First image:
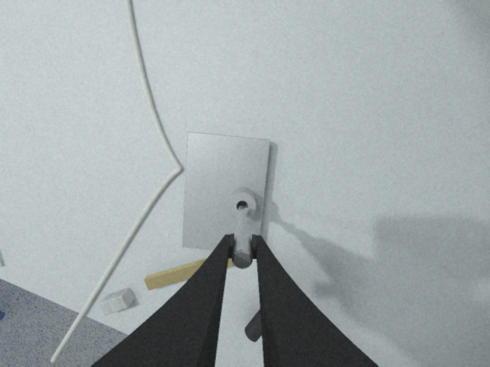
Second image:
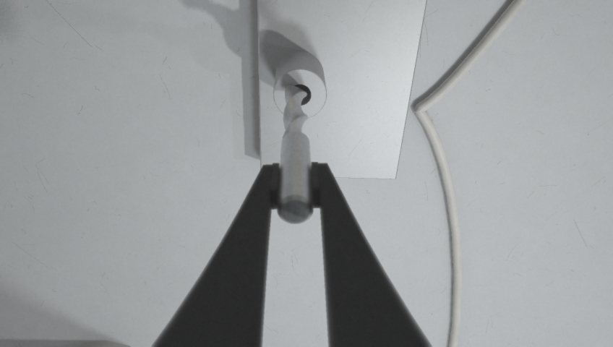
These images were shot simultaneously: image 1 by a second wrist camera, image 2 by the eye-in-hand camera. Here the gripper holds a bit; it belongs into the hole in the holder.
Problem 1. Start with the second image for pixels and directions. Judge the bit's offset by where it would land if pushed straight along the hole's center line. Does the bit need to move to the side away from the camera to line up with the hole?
Yes

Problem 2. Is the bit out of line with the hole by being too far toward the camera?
Yes

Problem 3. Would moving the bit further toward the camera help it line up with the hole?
No

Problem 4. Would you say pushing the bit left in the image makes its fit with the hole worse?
Yes

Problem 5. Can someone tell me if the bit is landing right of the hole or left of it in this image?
It's landing left of it.
